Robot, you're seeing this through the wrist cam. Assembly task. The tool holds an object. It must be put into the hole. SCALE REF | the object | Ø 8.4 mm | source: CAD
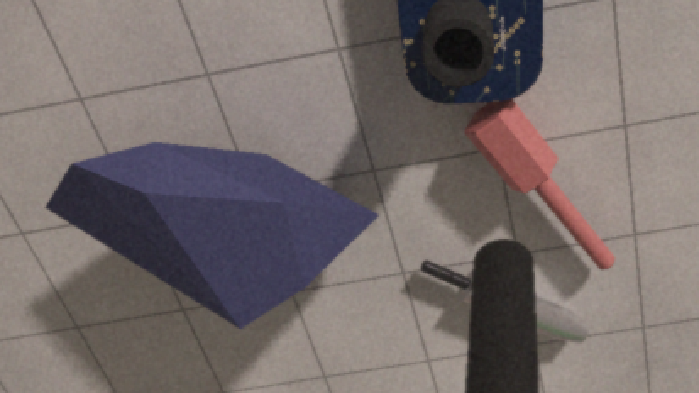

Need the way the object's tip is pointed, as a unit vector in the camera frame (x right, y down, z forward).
[0.03, -0.59, 0.80]
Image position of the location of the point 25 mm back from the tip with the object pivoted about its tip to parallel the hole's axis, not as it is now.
(512, 379)
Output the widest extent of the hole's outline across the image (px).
50 px
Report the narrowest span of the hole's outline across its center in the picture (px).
49 px
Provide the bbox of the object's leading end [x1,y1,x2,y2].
[480, 241, 526, 279]
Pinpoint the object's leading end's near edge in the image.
(503, 241)
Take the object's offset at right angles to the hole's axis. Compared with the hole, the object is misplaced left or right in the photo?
Right
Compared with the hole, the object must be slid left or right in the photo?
Left
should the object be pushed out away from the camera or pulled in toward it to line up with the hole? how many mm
pulled in toward the camera, 3.5 mm
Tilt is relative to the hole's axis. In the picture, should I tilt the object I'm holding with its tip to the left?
Yes
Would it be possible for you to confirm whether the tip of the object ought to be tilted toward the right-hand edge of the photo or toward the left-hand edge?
It ought to be tilted toward the left-hand edge.
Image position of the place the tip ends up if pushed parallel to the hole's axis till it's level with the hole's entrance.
(489, 68)
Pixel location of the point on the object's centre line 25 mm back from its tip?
(502, 379)
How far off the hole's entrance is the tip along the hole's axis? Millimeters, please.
72.3 mm
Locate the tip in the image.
(503, 260)
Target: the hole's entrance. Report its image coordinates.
(458, 52)
